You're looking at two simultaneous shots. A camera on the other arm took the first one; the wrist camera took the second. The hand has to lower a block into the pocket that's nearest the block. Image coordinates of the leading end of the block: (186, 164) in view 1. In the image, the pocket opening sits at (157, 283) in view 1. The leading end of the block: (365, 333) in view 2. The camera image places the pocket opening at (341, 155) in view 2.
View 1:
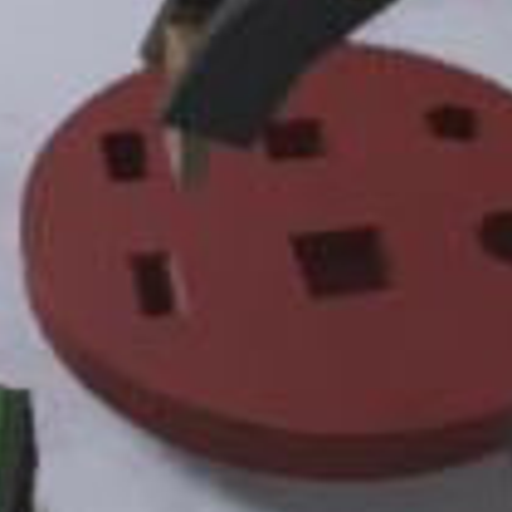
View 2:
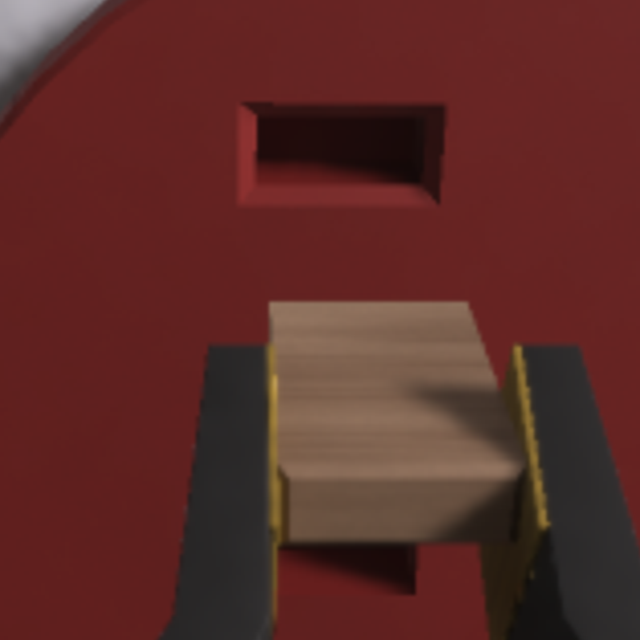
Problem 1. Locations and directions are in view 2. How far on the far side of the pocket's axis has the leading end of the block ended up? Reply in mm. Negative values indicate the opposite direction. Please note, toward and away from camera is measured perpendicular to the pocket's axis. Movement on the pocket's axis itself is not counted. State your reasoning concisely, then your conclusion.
View 2: tip at (365, 333), pocket at (341, 155)
View 1: tip at (186, 164), pocket at (157, 283)
Let g be the gap along the axis, d the offset away from view 2's camera, and s the offset to the right in view 2
s ≈ -1.2 mm
In view 2 it looks 15.6 mm out along the axis: 0.29 g + 0.96 d + 0.01 s = 15.6
In view 1 it looks 25.4 mm out along the axis: 0.74 g + 0.27 d + 0.62 s = 25.4
Solving: g = 33.0 mm, d = 6.3 mm
So: 6.3
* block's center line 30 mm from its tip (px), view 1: (188, 46)
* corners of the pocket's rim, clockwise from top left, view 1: (135, 258), (167, 255), (181, 308), (147, 312)
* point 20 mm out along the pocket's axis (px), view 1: (157, 216)
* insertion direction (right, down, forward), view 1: [-0.03, 0.83, 0.55]
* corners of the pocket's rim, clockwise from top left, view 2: (256, 119), (428, 120), (424, 190), (255, 189)
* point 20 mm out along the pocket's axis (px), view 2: (354, 216)
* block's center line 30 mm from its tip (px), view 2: (399, 504)
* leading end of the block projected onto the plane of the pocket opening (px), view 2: (341, 212)
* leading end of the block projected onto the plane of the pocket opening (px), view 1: (184, 279)
